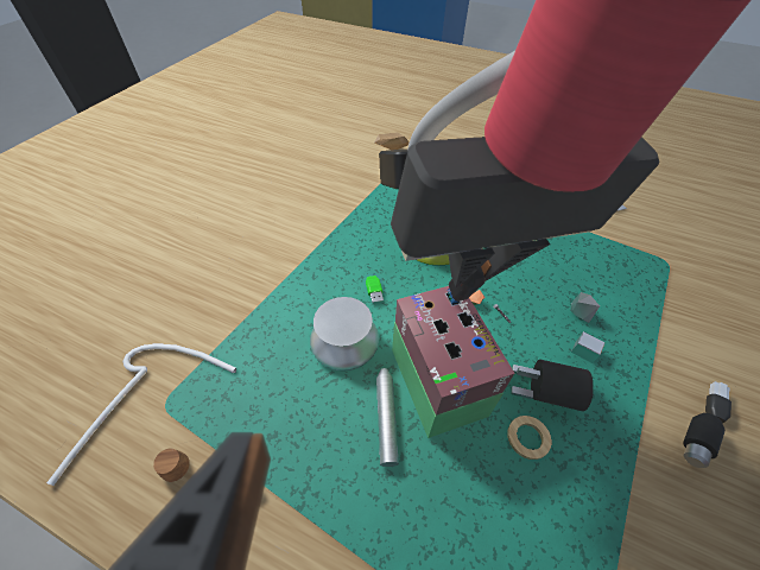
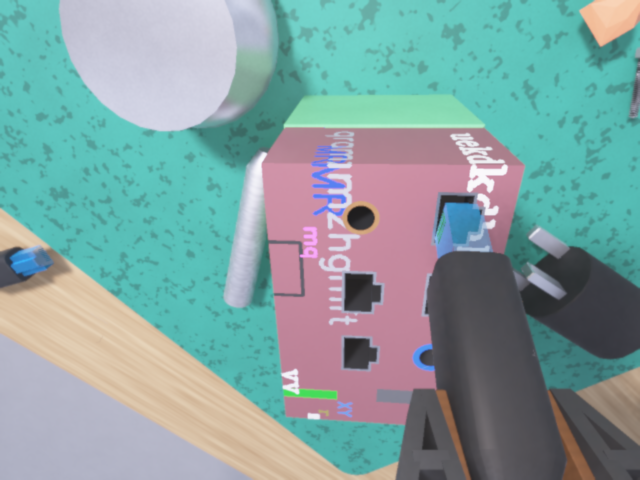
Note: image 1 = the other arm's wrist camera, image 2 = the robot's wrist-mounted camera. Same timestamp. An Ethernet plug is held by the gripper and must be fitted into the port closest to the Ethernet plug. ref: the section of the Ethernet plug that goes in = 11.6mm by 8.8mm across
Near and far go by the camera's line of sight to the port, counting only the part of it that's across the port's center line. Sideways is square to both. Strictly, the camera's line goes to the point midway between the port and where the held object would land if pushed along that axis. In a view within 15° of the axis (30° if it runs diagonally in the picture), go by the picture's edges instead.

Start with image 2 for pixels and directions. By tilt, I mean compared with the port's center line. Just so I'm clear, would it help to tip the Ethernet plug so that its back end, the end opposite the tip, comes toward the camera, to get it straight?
Yes
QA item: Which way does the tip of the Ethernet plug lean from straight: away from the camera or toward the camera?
The tip leans 18° toward the camera.
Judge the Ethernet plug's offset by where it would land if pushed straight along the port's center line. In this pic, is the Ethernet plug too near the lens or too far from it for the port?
Too near
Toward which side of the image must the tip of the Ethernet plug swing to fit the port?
Left
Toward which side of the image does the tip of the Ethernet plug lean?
Right
